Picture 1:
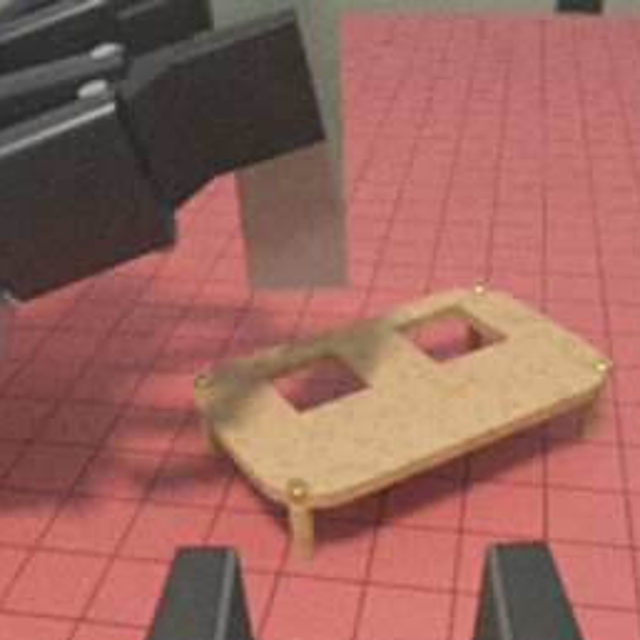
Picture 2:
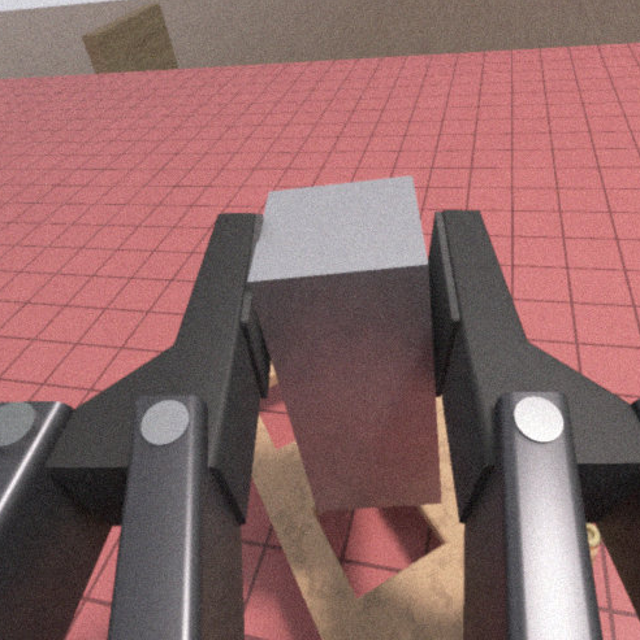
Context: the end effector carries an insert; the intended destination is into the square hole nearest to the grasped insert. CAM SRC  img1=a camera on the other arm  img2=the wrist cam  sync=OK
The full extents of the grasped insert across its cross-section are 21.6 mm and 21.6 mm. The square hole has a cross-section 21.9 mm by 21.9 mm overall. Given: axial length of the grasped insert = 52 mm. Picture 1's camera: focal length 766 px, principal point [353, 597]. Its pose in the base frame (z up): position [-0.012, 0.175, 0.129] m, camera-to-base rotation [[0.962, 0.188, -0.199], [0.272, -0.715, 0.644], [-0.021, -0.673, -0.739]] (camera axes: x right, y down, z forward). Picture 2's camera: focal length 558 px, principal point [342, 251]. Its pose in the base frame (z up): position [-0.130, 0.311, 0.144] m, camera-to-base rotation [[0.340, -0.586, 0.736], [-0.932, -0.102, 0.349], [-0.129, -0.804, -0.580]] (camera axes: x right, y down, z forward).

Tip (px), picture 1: [298, 268]
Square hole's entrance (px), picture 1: [316, 379]
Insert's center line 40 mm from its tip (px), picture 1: [281, 58]
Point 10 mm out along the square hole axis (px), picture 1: [313, 343]
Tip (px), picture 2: [376, 452]
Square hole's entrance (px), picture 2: [376, 524]
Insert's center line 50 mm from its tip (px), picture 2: [340, 235]
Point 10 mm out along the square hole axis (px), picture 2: [371, 500]
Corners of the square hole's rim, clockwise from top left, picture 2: [312, 509], [392, 464], [445, 541], [356, 597]
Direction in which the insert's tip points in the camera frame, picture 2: [0.13, 0.80, 0.58]
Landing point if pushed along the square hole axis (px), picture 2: [389, 534]
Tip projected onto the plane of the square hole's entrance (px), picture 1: [307, 385]
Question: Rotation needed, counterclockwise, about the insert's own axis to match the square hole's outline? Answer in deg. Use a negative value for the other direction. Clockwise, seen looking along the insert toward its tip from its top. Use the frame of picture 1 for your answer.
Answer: 28
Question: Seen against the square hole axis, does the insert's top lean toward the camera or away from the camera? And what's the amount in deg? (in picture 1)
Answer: 0°
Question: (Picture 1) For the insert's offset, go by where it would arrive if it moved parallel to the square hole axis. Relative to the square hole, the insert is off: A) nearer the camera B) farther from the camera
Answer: A
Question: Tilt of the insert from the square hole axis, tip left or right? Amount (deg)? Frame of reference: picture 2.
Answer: 0°
